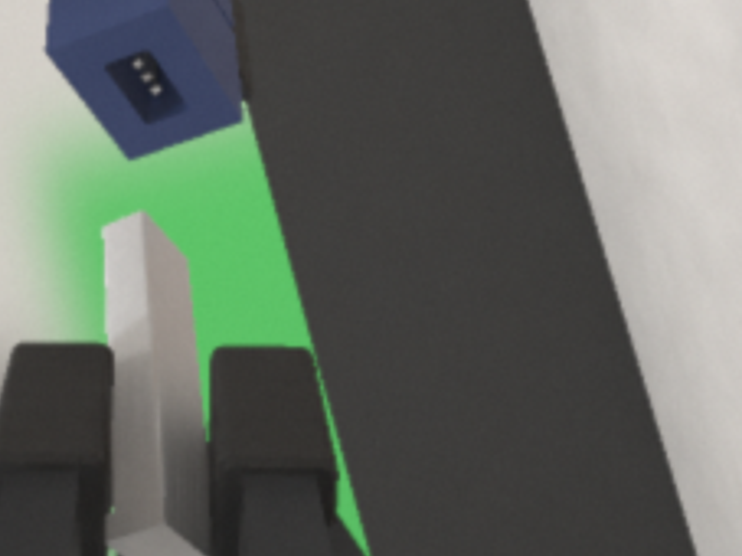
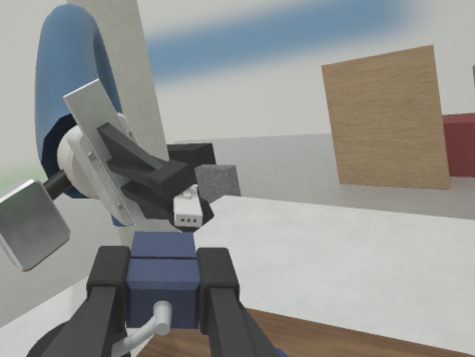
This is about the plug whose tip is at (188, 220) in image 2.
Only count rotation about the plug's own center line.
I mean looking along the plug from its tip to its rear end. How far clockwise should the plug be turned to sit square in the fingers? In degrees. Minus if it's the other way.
-29
